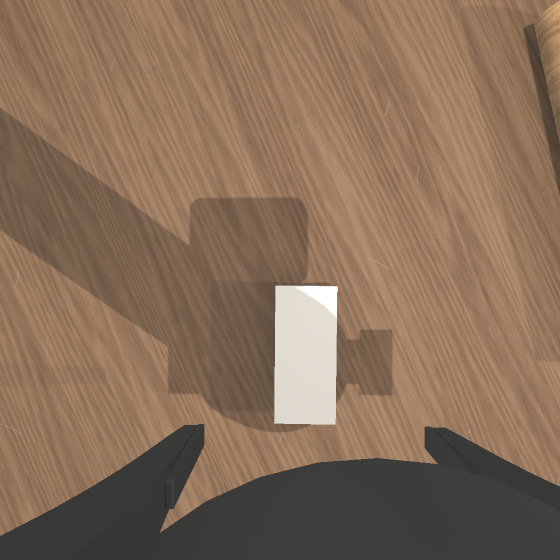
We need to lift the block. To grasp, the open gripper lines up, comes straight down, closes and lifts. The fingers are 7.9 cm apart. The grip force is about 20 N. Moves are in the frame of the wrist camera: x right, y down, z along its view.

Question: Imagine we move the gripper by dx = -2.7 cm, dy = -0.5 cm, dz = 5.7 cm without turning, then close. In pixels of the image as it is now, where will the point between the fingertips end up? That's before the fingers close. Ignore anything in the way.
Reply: (252, 372)

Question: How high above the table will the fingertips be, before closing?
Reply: 1.1 cm

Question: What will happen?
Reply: A finger hits the block on the way in.

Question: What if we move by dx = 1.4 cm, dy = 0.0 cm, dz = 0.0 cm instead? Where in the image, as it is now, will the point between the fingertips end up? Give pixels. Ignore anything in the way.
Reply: (352, 435)

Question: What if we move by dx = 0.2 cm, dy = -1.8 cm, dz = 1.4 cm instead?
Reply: (314, 372)

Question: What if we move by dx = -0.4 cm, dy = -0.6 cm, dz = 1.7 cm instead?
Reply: (299, 400)

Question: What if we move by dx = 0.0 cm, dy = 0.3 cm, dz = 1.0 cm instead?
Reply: (310, 430)
